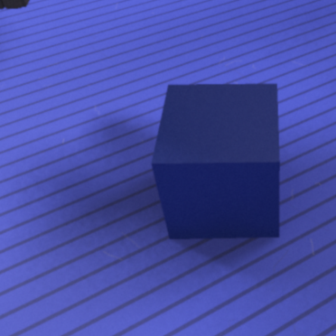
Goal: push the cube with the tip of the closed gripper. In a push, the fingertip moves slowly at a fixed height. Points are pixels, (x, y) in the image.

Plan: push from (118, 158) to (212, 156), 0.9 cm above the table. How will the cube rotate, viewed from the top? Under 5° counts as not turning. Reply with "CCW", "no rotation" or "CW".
CW
